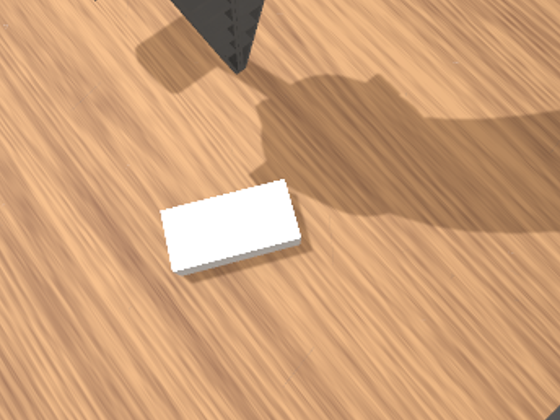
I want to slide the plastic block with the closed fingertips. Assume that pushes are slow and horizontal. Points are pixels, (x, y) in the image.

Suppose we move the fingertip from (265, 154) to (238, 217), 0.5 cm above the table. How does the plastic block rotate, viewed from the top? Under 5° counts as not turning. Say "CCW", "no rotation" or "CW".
CW
